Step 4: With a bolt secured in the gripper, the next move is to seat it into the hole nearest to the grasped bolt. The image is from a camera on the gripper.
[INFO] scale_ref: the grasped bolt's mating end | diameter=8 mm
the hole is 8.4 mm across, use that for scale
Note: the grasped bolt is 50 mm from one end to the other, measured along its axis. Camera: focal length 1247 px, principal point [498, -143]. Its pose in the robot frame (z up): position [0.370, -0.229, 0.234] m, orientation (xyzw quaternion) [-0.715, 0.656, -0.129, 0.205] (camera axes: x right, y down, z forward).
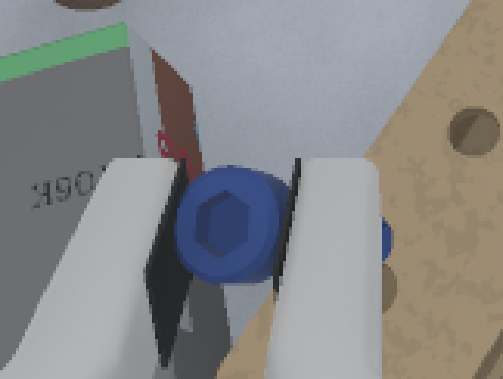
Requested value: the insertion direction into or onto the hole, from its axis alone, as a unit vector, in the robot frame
[0.00, 0.00, -1.00]
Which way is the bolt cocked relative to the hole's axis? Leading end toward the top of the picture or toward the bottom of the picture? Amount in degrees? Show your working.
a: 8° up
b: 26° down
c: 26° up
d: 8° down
Leading end at [368, 240]
50 mm back along its center line: [222, 223]
If it were straight, that would be at [288, 153]
The difference has a component of 67.4 px toward the bottom of the picture
At about 9.35 px/mm, that's 67.4 / 9.35 = 7.2 mm
Its back end leans asin(7.2 / 50) = 8° that way, so its leading end points toward the top of the picture
Answer: a
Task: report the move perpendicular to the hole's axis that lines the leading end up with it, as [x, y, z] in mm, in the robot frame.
[-4.5, 1.7, 0.0]
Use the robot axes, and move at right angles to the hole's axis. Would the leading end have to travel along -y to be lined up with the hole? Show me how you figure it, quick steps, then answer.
Move right ≈ -2.2 mm, along [0.11, -0.99, 0.00]
Move toward the bottom of the picture ≈ 4.3 mm, along [-0.99, -0.11, 0.00]
y: -2.2 × -0.99 + 4.3 × -0.11 = 1.7 mm
Answer: no
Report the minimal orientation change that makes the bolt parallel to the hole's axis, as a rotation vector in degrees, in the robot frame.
[7, 9, 0]
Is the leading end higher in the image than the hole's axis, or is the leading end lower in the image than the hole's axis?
higher
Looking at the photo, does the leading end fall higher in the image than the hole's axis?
yes
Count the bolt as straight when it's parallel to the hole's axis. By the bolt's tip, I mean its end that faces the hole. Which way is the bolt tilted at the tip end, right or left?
Right
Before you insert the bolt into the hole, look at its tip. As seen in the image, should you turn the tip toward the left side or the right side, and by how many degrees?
The left side, 8 degrees
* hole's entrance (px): [371, 288]
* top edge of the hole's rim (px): [372, 260]
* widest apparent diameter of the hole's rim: 58 px
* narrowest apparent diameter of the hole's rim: 53 px
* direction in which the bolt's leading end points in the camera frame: [0.22, 0.32, 0.92]
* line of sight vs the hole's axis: 13°
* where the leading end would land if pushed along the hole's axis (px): [386, 259]
